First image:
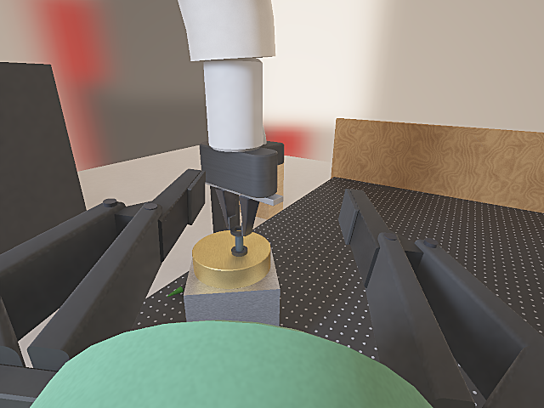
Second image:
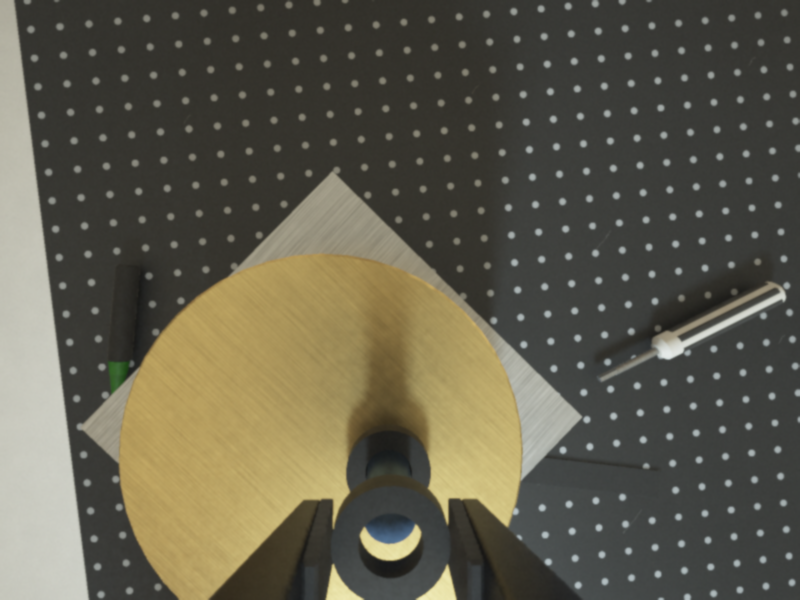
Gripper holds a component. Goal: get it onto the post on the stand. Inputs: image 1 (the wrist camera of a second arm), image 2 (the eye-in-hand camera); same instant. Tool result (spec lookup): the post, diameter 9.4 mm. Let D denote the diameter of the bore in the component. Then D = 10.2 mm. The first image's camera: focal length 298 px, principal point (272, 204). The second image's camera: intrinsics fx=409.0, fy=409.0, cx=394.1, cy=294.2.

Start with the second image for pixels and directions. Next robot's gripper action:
It's lined up and straight, so slide it straight on.

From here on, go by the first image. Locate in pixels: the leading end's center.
(238, 232)

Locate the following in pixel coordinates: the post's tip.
(239, 235)

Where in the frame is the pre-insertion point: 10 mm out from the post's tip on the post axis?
(238, 227)

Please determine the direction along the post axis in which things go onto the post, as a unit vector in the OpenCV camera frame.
[-0.01, 0.93, 0.38]

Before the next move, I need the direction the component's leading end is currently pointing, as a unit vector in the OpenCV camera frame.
[-0.01, 0.93, 0.37]

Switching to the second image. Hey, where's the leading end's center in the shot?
(390, 529)

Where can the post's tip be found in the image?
(390, 517)

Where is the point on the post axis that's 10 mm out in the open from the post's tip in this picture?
(391, 554)

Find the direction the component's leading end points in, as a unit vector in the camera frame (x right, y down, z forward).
[-0.03, -0.01, 1.00]

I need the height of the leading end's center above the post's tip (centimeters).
0.36 cm

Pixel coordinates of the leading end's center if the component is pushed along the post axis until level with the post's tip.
(390, 517)

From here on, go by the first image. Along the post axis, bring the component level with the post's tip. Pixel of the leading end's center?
(239, 235)
